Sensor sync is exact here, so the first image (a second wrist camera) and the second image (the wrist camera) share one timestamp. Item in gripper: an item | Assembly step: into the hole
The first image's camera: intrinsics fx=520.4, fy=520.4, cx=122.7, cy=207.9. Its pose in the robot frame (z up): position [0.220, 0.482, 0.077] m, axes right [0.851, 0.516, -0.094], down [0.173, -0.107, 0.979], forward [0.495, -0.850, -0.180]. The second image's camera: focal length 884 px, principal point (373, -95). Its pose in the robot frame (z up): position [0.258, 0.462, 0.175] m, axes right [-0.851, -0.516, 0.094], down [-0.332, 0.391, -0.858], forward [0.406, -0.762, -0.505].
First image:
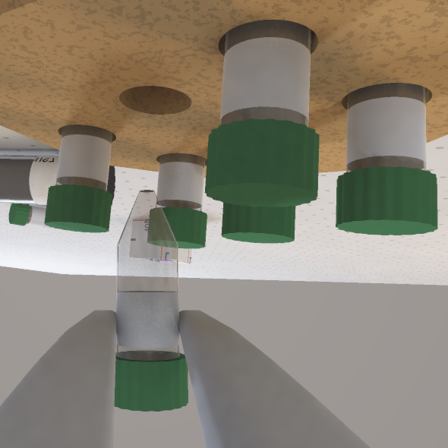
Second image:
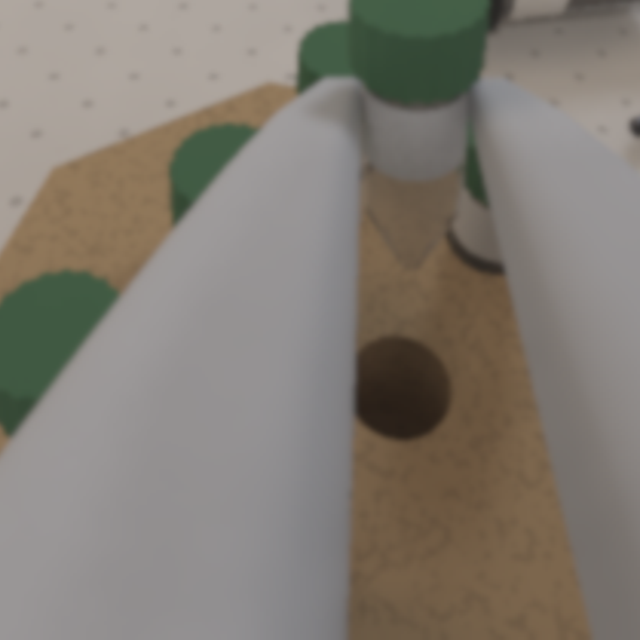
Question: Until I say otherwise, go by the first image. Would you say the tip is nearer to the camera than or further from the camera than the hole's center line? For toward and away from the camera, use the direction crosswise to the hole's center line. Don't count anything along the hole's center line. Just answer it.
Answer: further

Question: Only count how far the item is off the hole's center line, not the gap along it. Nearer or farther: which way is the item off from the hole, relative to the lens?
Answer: Farther

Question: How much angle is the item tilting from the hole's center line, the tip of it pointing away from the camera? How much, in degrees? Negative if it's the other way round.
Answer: -3.0

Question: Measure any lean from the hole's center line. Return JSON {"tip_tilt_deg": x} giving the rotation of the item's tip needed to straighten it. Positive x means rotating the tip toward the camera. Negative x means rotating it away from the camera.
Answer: {"tip_tilt_deg": -3.0}

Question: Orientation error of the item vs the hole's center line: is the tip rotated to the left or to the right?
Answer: left
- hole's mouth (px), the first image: (155, 101)
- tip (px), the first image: (146, 191)
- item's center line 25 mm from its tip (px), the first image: (147, 285)
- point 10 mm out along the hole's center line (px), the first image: (152, 137)
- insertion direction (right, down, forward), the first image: [0.09, -0.98, 0.18]
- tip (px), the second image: (410, 261)
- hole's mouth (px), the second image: (398, 385)
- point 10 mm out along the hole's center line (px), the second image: (405, 351)
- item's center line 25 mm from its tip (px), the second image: (413, 150)
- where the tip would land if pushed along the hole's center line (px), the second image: (396, 340)
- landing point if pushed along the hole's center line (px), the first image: (153, 113)

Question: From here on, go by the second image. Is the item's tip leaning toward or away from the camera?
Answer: It's leaning toward the camera.

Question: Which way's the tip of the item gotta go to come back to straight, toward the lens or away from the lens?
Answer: Away
